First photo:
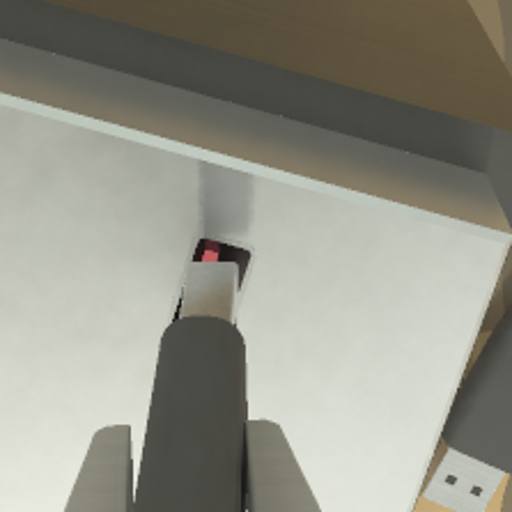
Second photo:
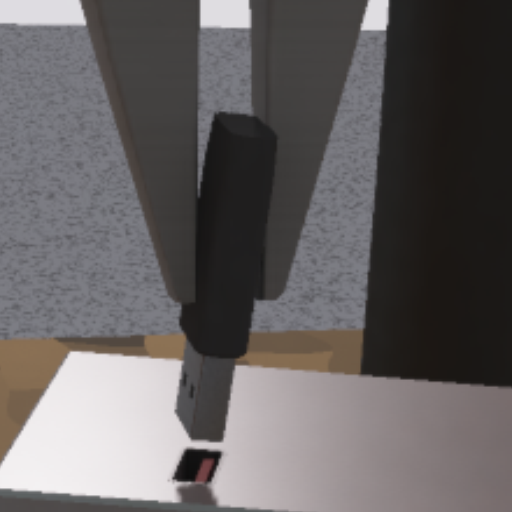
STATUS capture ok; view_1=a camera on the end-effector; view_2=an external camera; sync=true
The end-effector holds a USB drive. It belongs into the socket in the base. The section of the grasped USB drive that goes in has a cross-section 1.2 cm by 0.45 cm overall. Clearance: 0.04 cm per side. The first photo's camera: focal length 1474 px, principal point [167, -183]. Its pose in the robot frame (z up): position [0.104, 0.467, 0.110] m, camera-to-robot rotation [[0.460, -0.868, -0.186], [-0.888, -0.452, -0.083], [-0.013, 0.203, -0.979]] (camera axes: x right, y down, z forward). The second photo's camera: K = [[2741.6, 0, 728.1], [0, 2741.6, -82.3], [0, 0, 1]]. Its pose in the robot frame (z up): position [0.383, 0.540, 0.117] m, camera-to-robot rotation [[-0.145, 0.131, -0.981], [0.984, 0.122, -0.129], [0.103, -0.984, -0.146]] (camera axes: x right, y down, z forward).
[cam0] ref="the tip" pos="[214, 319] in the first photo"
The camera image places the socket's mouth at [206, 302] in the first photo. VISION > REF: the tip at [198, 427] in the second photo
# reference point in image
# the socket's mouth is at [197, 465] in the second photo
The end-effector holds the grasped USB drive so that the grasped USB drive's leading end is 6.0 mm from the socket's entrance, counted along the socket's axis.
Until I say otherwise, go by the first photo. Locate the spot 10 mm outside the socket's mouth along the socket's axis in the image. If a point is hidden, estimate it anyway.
[208, 361]
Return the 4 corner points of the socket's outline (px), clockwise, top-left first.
[199, 236], [252, 250], [214, 367], [161, 353]
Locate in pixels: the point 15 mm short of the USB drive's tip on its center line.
[203, 424]
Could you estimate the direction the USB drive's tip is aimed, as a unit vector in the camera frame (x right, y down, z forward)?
[0.09, -0.23, 0.97]
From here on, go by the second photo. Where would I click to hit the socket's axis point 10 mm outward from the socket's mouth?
[203, 395]
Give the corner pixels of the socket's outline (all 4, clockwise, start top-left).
[185, 448], [223, 451], [210, 484], [171, 481]
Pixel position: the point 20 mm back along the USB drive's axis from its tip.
[220, 283]
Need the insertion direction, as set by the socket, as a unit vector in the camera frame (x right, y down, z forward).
[-0.10, 0.98, 0.15]
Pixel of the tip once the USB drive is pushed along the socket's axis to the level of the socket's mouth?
[195, 470]
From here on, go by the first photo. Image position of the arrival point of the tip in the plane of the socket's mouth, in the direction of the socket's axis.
[213, 285]
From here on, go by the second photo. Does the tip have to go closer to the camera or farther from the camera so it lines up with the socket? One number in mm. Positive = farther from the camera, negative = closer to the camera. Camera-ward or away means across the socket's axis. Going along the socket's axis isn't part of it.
+2
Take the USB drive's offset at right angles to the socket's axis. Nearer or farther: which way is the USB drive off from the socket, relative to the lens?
Nearer
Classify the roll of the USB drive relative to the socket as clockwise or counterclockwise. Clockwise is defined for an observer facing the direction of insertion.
Counterclockwise
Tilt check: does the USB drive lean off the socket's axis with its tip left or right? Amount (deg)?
4° left
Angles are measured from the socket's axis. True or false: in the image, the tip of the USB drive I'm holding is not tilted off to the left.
False
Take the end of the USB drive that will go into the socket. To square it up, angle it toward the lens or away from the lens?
Away from the lens
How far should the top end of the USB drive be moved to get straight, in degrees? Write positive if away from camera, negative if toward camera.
-3°
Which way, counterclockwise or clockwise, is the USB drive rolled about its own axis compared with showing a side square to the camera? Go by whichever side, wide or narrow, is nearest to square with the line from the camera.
Counterclockwise
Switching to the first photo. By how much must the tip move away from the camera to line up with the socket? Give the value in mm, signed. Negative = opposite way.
+2
